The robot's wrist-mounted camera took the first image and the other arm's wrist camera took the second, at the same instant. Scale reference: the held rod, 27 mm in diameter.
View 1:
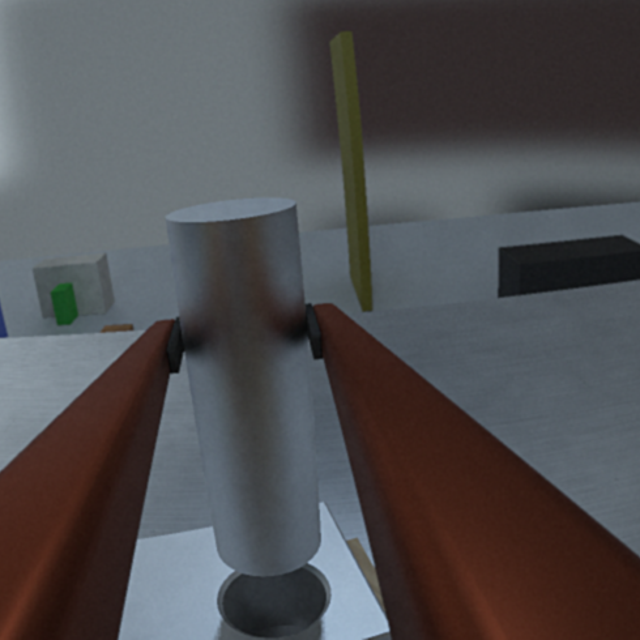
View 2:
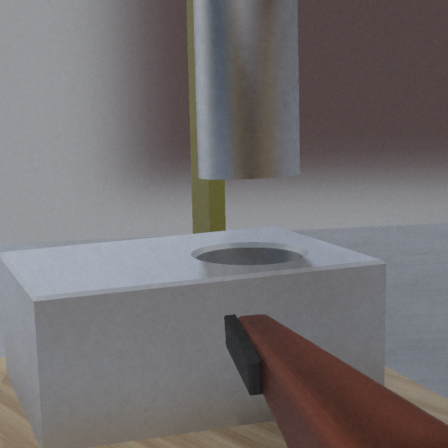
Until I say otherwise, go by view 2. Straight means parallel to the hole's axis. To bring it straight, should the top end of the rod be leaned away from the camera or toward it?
Lean it 2 degrees toward the camera.
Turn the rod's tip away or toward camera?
away
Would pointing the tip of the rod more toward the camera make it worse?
Yes
